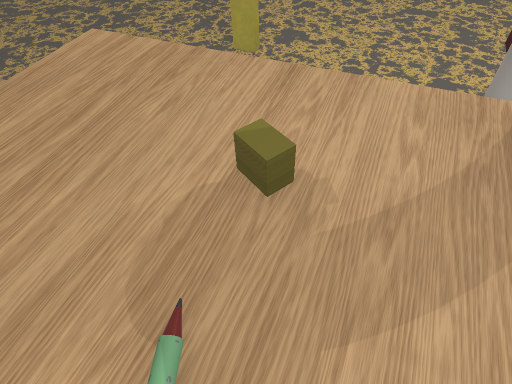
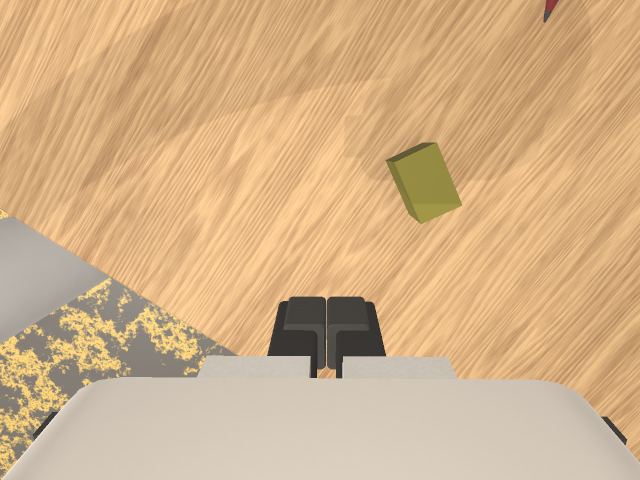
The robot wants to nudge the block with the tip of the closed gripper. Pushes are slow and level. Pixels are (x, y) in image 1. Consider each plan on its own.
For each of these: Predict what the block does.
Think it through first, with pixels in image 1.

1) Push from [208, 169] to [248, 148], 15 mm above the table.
Center of mass: [264, 157]
Looking along the push, its line passes 17 mm left of the center of mass.
Pushing on the left turns it clockwise.
Answer: It slides, and turns clockwise by about 55° (seen from above).

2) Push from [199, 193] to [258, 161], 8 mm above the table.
Center of mass: [264, 157]
Looking along the push, its line passes 7 mm left of the center of mass.
Pushing on the left turns it clockwise.
Answer: It slides, and turns clockwise by about 30° (seen from above).
